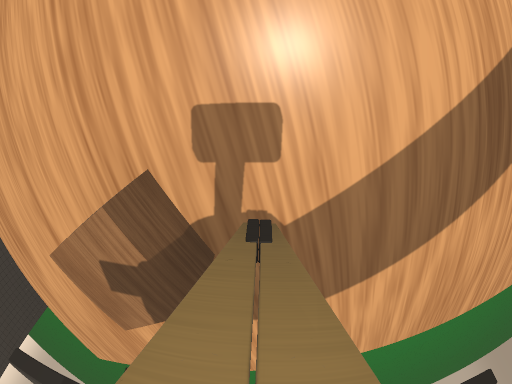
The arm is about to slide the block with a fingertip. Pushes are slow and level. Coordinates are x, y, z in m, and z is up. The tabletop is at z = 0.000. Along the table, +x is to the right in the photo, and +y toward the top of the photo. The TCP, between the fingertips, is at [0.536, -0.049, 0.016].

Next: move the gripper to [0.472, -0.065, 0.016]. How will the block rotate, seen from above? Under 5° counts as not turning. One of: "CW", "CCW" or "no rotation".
no rotation

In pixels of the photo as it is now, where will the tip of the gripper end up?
[148, 247]

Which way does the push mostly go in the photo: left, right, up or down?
left

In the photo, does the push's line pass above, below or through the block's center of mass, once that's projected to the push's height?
Through it

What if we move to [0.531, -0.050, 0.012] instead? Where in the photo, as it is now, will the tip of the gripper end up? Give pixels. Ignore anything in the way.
[249, 227]
